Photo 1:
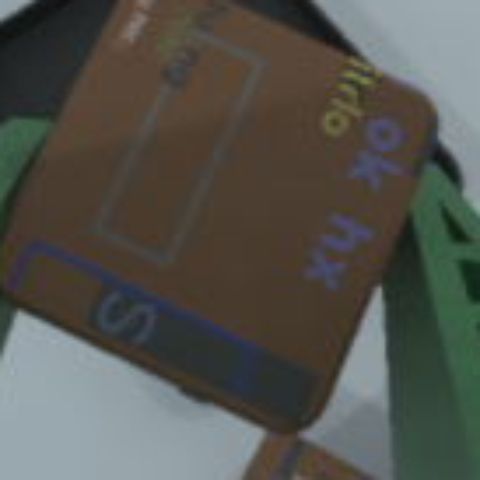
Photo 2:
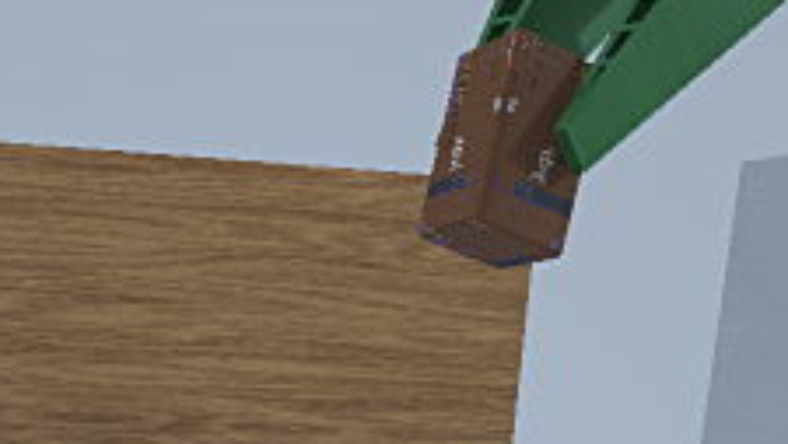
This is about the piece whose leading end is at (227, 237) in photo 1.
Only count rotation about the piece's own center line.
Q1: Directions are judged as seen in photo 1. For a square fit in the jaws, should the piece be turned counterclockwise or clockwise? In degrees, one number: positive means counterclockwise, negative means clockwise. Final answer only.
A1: +19
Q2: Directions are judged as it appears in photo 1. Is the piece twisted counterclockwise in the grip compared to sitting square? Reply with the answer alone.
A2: No
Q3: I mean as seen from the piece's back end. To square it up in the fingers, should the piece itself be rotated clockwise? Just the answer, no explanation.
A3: No
